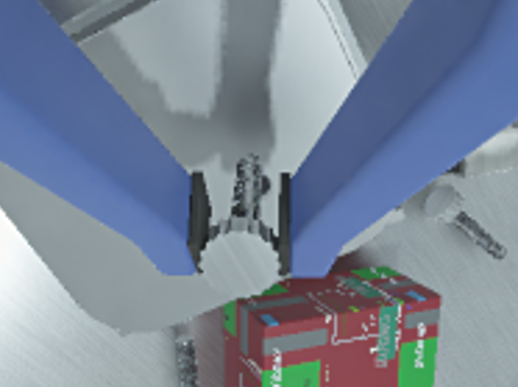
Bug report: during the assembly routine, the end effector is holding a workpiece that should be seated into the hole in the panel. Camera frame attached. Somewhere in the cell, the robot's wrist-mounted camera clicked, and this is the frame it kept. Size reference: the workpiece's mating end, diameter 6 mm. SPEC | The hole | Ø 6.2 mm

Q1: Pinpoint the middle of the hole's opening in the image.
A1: x=257, y=187
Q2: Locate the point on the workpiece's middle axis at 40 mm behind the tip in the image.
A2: x=240, y=261
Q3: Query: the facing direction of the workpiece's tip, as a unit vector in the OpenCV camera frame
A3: [0.00, -0.54, 0.84]
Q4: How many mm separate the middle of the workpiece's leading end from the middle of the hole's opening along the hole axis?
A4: 13 mm
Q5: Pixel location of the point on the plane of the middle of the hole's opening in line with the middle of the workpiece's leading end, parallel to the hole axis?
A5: x=252, y=144
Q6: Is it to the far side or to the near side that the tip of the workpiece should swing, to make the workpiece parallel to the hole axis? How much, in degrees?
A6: far side, 1°
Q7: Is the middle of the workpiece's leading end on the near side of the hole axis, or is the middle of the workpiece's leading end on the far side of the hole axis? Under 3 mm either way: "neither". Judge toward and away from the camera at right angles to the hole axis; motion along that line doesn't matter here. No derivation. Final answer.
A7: near side
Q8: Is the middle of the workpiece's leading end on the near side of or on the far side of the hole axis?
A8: near side
